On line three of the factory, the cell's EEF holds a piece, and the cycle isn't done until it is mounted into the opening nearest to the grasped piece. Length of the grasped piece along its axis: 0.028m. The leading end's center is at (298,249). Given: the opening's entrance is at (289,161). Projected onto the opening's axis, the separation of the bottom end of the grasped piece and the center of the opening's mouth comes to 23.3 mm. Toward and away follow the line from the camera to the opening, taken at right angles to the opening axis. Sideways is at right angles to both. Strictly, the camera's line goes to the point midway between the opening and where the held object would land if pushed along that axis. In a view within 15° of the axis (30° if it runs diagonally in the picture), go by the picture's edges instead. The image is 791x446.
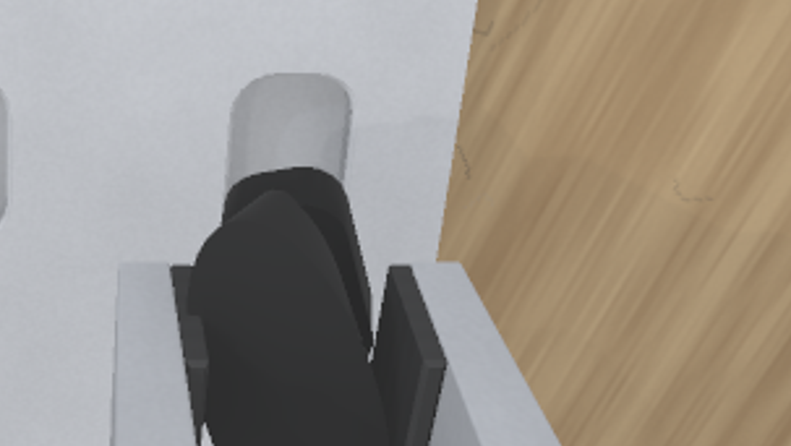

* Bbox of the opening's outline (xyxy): [227, 77, 352, 241]
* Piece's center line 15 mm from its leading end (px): (294,327)
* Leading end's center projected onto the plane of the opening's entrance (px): (267,157)
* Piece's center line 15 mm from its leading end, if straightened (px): (323,321)
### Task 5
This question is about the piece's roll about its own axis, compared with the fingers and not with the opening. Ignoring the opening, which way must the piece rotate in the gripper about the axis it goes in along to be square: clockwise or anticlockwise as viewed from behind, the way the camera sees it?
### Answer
clockwise
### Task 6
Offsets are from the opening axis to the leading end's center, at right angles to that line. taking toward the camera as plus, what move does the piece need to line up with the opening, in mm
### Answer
-1.7 mm
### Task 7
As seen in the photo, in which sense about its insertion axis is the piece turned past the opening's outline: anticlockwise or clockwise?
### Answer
anticlockwise
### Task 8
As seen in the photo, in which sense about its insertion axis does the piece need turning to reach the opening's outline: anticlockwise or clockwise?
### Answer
clockwise
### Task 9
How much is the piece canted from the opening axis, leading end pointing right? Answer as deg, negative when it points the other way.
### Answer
+12
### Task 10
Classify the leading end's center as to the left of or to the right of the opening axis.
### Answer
Left
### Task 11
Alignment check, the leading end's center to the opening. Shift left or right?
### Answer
Right
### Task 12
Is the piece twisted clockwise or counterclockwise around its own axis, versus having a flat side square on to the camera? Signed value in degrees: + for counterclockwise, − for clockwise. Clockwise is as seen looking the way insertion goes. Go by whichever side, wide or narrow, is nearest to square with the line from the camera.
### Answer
+15
